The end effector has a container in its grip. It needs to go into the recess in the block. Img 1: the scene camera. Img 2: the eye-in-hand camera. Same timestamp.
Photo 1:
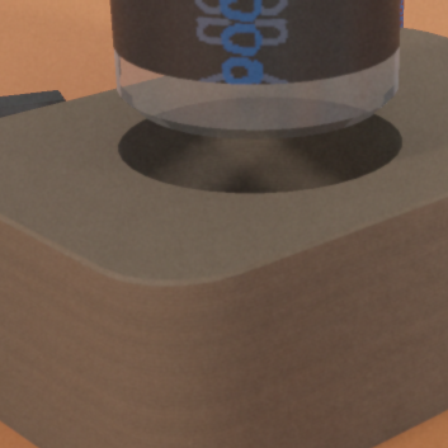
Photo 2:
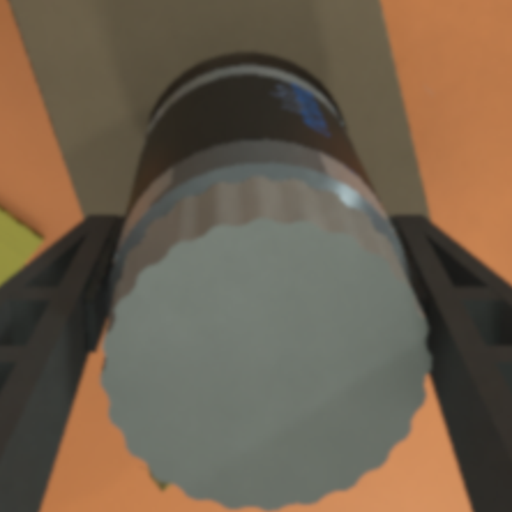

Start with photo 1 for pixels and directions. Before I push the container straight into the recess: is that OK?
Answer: Yes. It's lined up and straight, so guide it straight in.
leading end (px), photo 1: (259, 95)
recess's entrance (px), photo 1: (261, 140)
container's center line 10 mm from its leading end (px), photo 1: (257, 24)
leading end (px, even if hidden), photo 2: (246, 164)
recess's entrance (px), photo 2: (246, 152)
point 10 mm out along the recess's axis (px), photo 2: (247, 171)
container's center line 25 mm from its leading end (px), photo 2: (251, 220)
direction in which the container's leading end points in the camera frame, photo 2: [-0.05, -0.24, 0.97]
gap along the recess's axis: 6.6 mm
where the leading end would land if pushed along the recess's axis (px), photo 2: (245, 152)
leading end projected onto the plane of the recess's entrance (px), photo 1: (260, 140)
